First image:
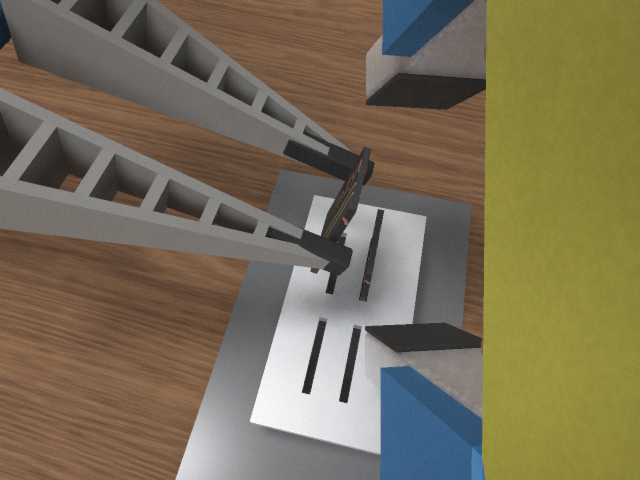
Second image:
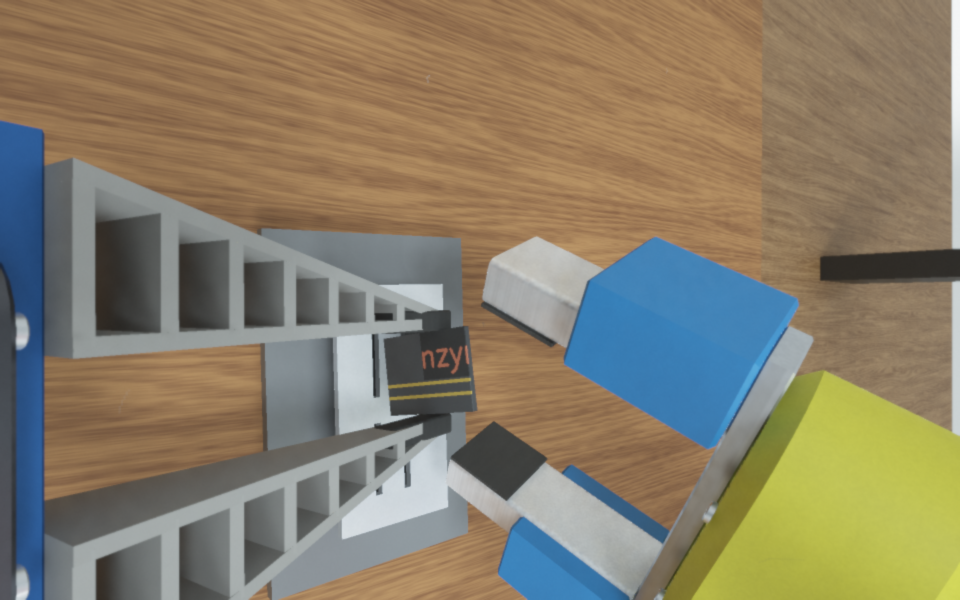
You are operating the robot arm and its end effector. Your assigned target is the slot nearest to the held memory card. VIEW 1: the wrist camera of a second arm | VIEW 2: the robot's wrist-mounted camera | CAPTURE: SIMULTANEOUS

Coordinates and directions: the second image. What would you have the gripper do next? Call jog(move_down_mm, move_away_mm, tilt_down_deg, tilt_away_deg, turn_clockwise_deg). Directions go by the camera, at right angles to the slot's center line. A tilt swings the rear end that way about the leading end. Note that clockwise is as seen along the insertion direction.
jog(-4.1, 3.9, 12, -14, -2)
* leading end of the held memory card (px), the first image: (321, 242)
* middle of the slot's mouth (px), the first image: (336, 262)
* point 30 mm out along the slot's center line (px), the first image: (340, 214)
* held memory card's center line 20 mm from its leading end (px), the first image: (344, 204)
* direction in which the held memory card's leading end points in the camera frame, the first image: [-0.31, 0.54, 0.78]
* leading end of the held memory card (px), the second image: (388, 376)
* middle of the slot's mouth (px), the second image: (375, 361)
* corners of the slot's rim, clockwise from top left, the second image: (371, 325), (378, 325), (380, 397), (373, 398)
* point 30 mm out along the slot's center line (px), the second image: (424, 369)
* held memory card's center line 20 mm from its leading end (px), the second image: (438, 371)
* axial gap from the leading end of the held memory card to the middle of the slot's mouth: 16.9 mm
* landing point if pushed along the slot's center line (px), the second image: (363, 372)
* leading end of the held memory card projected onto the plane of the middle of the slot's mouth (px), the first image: (321, 267)
